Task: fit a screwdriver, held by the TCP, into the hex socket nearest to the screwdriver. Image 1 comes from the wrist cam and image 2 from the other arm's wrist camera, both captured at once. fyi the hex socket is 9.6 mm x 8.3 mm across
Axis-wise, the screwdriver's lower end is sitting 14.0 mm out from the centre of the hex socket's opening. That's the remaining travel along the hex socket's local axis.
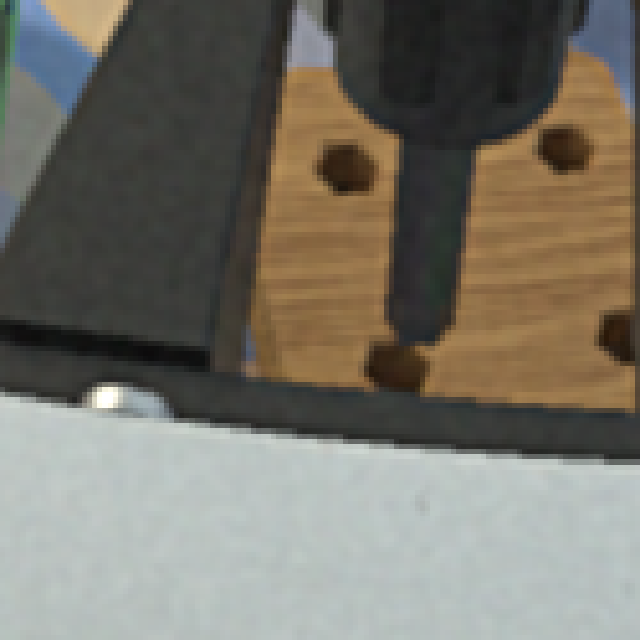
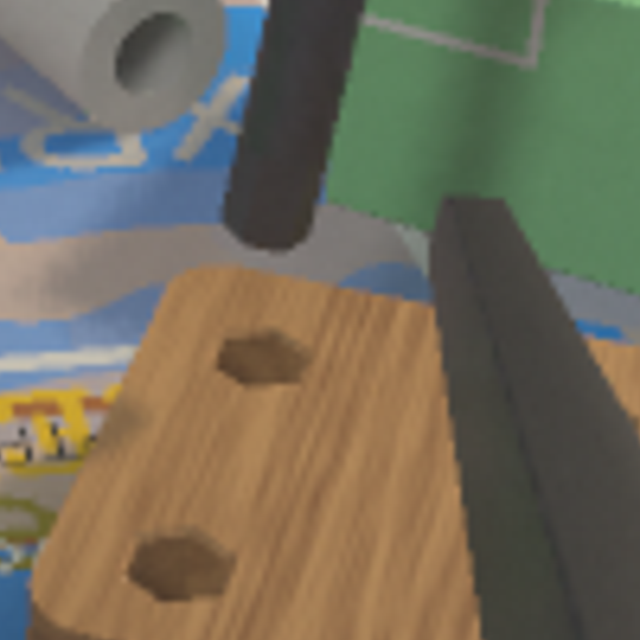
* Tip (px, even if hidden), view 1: (418, 323)
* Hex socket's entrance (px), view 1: (397, 367)
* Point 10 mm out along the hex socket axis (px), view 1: (411, 332)
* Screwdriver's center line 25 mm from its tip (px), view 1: (432, 203)
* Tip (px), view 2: (263, 233)
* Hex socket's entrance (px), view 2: (259, 356)
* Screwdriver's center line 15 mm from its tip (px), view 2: (295, 93)
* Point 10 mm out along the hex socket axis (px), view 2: (268, 270)
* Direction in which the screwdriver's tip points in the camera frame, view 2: [-0.17, 0.91, 0.37]
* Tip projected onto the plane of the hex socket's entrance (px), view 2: (251, 355)
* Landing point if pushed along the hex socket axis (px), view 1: (399, 372)

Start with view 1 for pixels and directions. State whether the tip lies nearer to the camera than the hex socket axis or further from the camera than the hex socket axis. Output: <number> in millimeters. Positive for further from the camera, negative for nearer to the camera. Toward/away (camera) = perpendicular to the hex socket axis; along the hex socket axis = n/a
-0.7

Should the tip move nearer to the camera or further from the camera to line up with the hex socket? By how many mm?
0.7 mm further

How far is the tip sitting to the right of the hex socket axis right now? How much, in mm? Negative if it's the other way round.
0.4

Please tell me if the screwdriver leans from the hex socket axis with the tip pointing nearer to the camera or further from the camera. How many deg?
2.2 degrees nearer

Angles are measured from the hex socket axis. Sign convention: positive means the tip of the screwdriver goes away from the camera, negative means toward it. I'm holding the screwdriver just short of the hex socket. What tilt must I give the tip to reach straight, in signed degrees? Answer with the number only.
2.2

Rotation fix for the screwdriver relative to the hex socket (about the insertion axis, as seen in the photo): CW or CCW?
CCW

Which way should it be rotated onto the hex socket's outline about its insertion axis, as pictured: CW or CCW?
CCW

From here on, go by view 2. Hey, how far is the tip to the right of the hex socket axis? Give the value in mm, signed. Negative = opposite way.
-0.8
